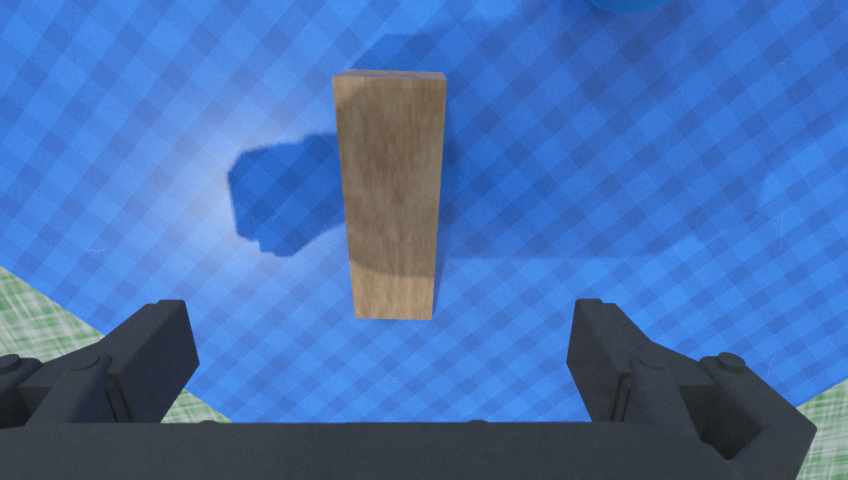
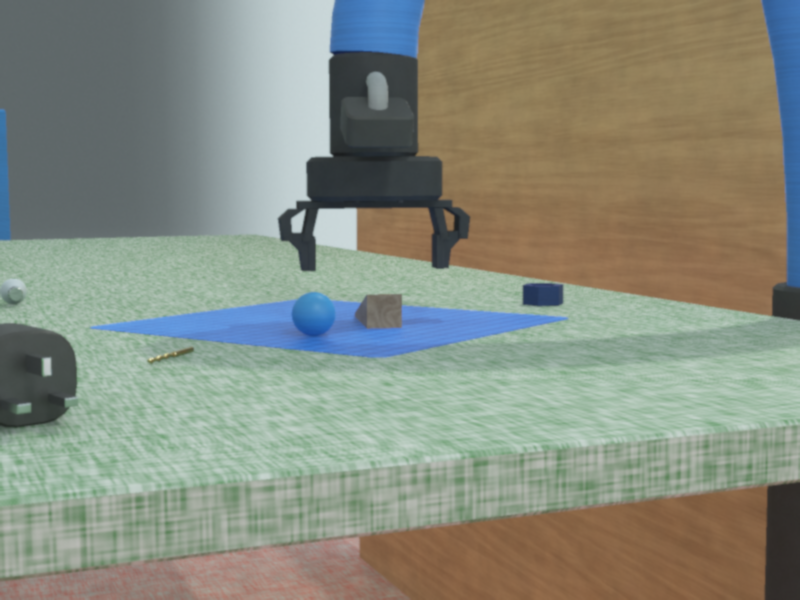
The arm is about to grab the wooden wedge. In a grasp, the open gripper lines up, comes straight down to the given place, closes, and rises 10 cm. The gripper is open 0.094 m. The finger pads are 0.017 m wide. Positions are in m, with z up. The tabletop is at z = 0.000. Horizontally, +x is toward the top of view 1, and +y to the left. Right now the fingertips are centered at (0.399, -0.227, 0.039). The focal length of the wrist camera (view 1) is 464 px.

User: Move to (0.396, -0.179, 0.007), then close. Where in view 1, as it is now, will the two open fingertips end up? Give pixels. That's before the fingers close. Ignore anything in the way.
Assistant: (87, 283) and (385, 282)

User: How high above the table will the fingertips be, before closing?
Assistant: 0.007 m

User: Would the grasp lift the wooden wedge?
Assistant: No.

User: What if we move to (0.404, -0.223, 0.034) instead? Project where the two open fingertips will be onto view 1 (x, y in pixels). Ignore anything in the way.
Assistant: (181, 305) and (550, 304)
